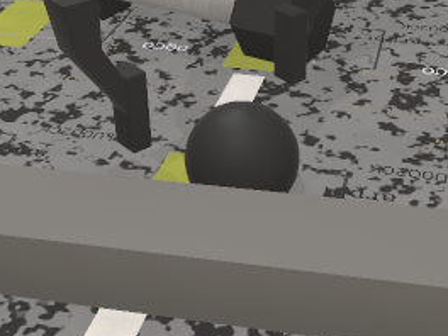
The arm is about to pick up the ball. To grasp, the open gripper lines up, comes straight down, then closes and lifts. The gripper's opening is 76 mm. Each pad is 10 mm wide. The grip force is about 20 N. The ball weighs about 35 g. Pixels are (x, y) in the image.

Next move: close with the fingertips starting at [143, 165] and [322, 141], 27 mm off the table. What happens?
It's held firmly, and lifts cleanly.
